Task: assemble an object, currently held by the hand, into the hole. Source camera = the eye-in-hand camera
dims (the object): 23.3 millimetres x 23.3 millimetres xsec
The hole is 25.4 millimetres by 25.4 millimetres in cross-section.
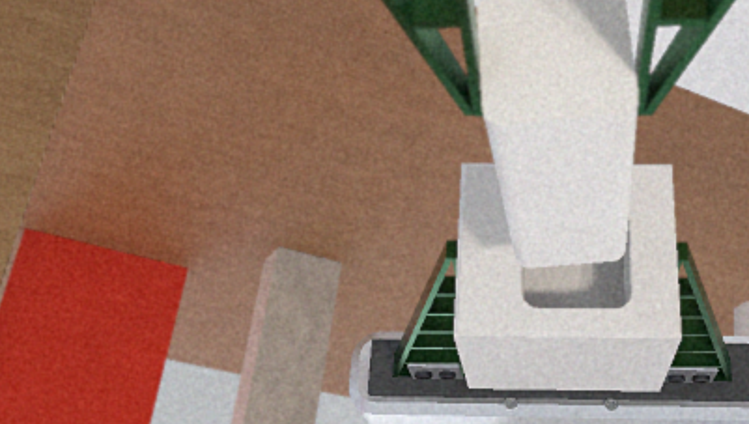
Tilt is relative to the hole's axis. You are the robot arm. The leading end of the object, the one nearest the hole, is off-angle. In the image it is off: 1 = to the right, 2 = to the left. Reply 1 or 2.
1
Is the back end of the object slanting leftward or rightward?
It slants leftward.
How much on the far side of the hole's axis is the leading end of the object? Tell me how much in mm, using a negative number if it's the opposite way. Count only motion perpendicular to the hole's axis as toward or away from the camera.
0
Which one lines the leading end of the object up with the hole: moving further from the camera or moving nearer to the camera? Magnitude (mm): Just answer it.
0 mm
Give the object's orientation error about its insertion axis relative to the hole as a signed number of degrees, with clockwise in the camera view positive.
-5°
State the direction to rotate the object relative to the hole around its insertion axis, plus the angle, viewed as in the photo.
clockwise, 5°
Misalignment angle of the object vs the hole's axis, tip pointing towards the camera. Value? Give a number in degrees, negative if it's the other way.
-2
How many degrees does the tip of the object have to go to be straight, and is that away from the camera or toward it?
2°, toward the camera
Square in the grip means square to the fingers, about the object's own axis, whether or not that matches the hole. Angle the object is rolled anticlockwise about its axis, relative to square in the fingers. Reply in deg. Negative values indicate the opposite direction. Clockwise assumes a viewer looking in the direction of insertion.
5
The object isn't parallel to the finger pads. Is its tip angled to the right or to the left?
Right
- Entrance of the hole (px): (576, 256)
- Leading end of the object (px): (566, 212)
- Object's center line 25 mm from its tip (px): (563, 164)
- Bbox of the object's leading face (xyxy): [509, 158, 627, 269]
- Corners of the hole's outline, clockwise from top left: (523, 206), (628, 207), (631, 308), (521, 307)
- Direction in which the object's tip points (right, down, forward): [0.09, 0.41, 0.91]
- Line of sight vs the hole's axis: 21°
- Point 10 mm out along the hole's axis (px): (577, 240)
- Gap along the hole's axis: 26 mm
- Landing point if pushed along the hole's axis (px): (564, 256)
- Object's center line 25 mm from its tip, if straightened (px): (568, 160)
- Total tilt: 3°
